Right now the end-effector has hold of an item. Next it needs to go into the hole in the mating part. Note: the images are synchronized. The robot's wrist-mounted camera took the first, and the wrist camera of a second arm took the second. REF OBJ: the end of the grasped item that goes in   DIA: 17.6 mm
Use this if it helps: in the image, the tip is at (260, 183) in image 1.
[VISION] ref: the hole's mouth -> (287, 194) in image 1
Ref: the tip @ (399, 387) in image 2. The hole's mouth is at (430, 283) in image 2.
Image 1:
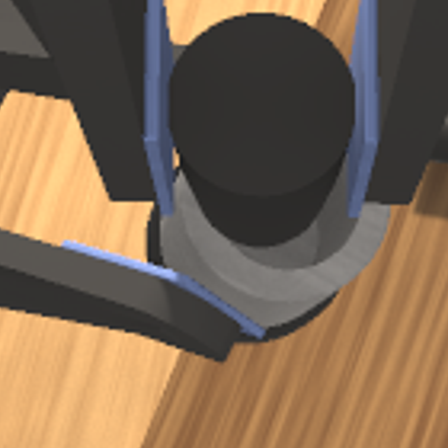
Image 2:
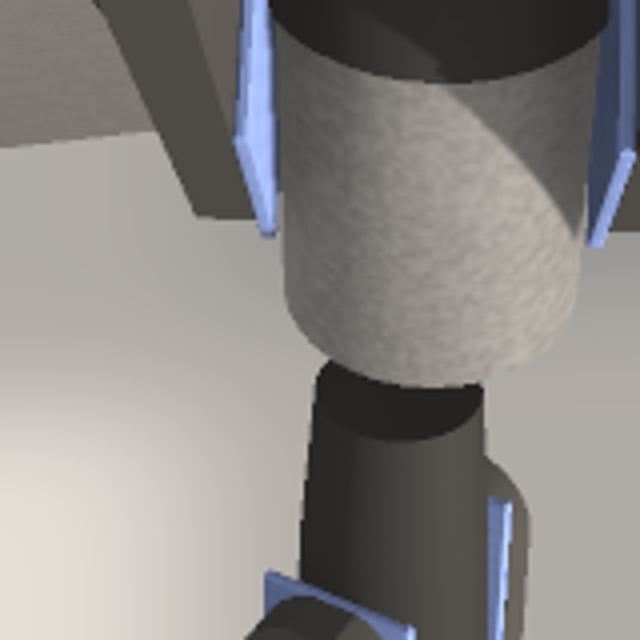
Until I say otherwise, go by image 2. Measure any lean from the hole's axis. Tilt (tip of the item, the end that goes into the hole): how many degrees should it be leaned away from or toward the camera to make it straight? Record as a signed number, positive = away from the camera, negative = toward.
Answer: -8°

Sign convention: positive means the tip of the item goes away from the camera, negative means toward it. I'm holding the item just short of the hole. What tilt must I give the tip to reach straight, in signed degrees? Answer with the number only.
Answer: -8

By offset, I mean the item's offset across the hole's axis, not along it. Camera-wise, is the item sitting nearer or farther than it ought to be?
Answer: nearer

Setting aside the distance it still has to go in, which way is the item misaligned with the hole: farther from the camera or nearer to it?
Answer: Nearer
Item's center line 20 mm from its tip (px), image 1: (261, 137)
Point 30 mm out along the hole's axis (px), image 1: (329, 145)
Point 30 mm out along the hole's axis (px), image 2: (423, 508)
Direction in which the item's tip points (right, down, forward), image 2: [0.03, -0.86, -0.52]
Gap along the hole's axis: 0.009 m
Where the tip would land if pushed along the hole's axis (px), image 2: (400, 312)
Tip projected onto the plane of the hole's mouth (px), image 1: (250, 197)

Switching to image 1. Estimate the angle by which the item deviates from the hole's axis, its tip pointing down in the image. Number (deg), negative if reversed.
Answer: +4

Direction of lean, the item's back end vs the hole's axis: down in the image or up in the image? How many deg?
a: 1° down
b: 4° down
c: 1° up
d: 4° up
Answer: d
